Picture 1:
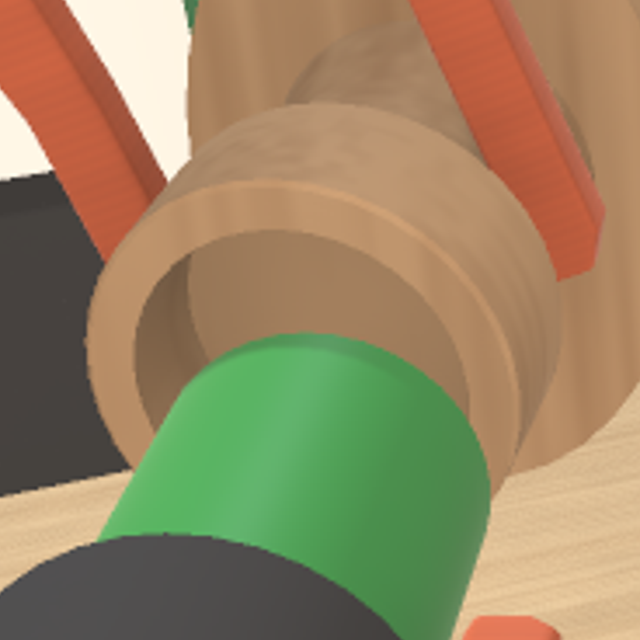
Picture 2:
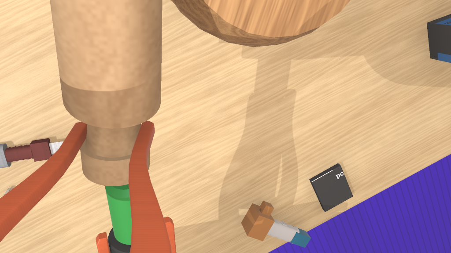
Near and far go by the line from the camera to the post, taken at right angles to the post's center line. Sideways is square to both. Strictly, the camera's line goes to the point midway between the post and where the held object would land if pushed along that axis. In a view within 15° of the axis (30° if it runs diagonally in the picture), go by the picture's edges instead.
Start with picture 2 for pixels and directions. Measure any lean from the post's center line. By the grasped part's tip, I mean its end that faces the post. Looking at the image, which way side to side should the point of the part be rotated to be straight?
Right
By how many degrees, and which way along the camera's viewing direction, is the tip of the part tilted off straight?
2° away from the camera
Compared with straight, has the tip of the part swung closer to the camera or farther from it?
farther
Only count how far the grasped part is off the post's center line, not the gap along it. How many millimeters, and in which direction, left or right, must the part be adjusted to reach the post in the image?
3 mm, right
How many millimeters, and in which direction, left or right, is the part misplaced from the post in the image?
3 mm, left
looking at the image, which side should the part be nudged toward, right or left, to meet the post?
right
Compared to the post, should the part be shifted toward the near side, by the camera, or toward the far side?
Toward the far side, 1 mm.
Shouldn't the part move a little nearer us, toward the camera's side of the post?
No
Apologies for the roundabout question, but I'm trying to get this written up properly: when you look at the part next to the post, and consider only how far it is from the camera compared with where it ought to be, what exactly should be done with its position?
Move it farther from the camera
